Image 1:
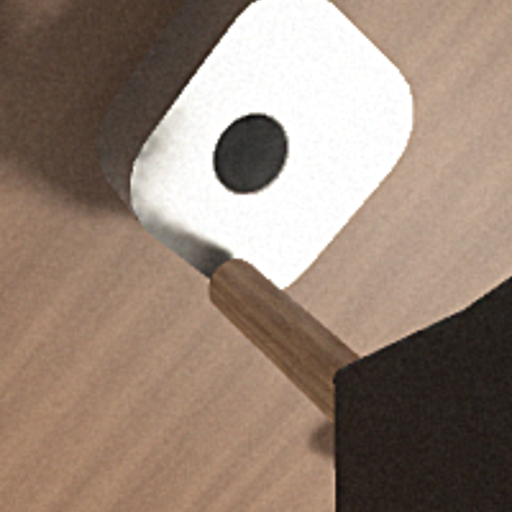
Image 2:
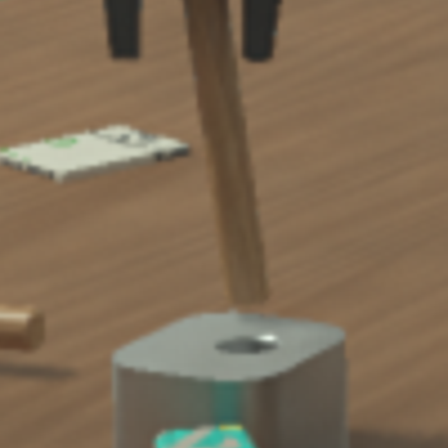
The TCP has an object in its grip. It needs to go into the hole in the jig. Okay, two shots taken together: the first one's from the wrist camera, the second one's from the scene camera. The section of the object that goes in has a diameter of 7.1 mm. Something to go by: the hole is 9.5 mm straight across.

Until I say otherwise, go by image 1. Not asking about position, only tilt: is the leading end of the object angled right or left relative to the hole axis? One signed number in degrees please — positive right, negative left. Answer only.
-7
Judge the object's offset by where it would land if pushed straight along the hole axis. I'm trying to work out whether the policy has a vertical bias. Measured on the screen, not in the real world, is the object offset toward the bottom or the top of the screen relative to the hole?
Bottom
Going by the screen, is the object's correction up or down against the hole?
The correction is up on the screen.
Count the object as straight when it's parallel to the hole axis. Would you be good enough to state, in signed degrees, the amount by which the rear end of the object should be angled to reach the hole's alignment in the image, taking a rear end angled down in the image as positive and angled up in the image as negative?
-2°
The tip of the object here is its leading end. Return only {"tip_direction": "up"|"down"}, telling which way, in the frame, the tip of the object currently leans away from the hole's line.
{"tip_direction": "up"}
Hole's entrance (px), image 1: [251, 155]
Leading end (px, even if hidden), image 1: [231, 283]
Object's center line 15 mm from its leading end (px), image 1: [285, 332]
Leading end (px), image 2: [248, 301]
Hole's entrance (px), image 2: [248, 344]
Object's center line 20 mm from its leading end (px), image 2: [230, 177]
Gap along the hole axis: 2.4 mm
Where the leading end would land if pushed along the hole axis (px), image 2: [249, 316]
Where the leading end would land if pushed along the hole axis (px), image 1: [225, 276]
